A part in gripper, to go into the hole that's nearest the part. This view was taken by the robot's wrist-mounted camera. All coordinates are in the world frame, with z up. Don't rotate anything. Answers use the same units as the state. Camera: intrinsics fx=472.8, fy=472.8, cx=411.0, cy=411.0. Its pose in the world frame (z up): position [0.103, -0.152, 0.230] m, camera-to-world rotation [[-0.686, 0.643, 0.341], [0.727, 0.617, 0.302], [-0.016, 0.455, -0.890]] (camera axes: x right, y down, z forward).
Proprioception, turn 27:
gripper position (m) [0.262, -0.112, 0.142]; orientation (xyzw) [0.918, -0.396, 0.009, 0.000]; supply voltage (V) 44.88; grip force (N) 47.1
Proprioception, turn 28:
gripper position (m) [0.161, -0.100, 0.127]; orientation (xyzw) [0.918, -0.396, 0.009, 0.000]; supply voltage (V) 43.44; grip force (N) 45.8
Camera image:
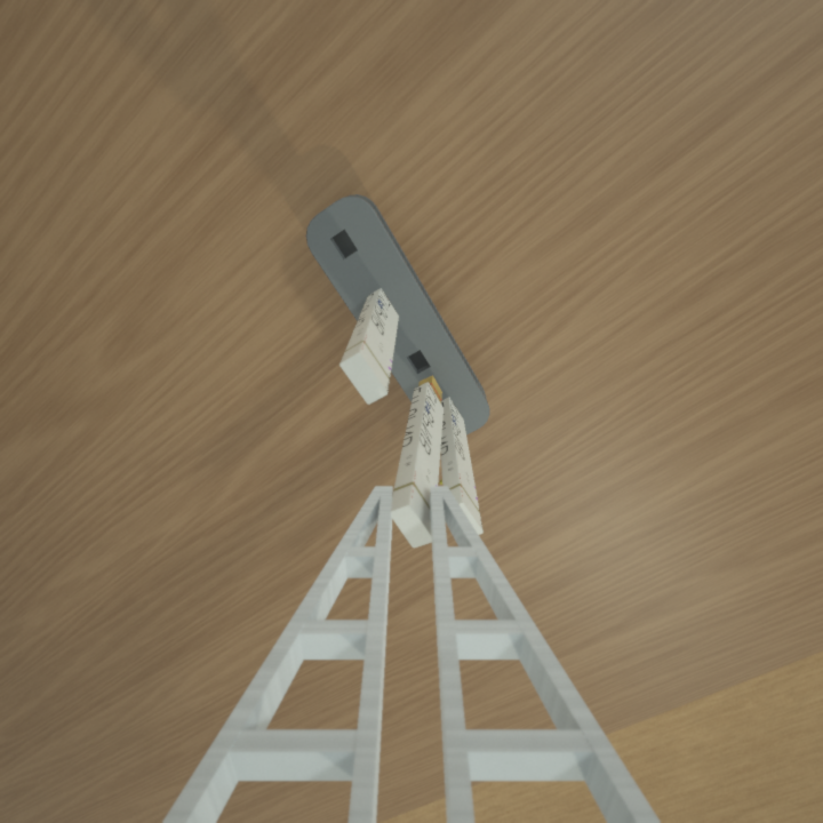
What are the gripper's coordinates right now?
[0.161, -0.100, 0.127]
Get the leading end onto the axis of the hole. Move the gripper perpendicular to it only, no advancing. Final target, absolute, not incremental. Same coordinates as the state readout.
[0.158, -0.109, 0.127]
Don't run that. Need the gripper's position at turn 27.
[0.262, -0.112, 0.142]
